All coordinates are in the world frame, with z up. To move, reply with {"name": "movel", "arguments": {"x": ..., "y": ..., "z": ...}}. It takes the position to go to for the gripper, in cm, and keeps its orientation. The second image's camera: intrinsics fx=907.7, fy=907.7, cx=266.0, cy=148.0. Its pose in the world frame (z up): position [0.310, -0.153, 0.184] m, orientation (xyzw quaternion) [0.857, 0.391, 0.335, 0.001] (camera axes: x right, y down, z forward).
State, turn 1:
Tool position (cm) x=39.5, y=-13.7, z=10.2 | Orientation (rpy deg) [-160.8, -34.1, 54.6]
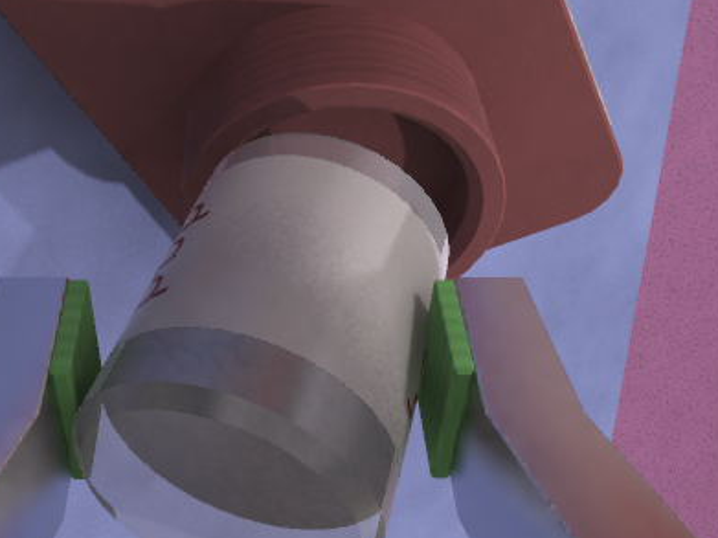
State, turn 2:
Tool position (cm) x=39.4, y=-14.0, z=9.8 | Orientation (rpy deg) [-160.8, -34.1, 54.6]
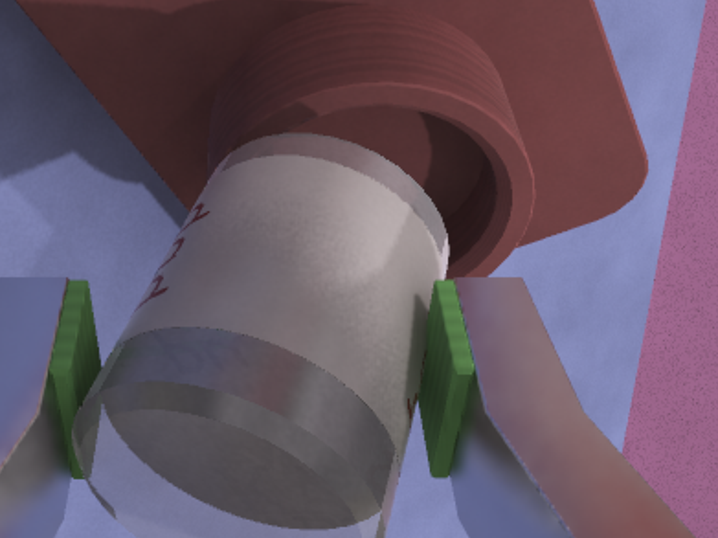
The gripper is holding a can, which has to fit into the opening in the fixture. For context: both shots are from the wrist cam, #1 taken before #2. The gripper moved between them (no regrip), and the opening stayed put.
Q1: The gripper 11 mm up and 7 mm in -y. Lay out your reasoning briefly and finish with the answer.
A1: Now at x=39.4, y=-14.0, z=9.8
Move by x=0.0, y=-0.7, z=1.1
x: 39.4 + 0.0 = 39.4
y: -14.0 - 0.7 = -14.7
z: 9.8 + 1.1 = 10.9
=> {"name": "movel", "arguments": {"x": 39.4, "y": -14.7, "z": 10.9}}
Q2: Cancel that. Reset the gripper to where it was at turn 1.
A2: {"name": "movel", "arguments": {"x": 39.5, "y": -13.7, "z": 10.2}}
